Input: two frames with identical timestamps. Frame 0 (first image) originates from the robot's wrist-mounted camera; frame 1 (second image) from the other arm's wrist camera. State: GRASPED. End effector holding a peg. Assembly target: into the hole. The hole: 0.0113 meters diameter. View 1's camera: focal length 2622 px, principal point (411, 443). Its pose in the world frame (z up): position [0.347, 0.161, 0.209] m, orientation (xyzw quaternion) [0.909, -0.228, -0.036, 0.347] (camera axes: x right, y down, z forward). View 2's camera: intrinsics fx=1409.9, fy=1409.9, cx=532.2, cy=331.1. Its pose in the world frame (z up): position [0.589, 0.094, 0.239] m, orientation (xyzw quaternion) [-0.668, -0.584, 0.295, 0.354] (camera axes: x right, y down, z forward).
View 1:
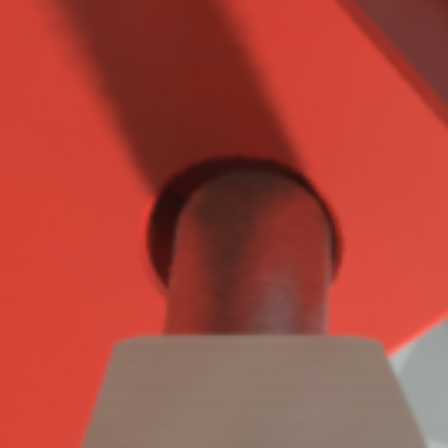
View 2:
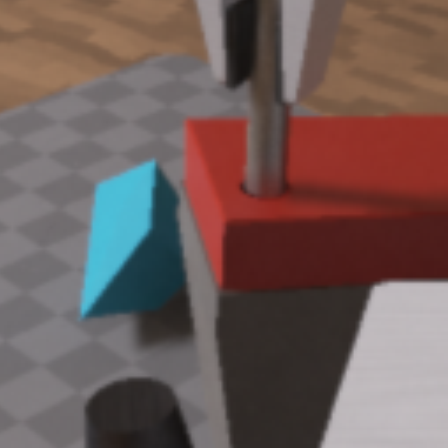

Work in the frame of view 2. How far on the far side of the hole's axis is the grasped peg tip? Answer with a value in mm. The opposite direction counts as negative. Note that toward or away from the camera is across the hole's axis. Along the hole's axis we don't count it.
-0.9

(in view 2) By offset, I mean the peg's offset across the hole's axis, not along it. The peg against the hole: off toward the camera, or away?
toward the camera

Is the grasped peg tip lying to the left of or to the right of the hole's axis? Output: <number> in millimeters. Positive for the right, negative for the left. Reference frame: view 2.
0.1
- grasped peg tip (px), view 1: (253, 239)
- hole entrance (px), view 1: (240, 244)
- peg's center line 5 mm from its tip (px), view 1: (249, 282)
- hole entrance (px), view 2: (265, 186)
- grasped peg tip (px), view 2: (266, 187)
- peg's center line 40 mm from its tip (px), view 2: (274, 16)
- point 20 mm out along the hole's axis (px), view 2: (270, 104)
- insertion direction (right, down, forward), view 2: [-0.15, 0.83, 0.53]
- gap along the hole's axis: 0.2 mm
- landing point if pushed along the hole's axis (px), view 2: (266, 188)
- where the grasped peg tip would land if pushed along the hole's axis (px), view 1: (253, 237)

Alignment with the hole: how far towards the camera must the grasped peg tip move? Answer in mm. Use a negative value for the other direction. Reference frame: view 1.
-0.5

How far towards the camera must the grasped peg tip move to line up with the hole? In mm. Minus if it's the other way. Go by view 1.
-0.5
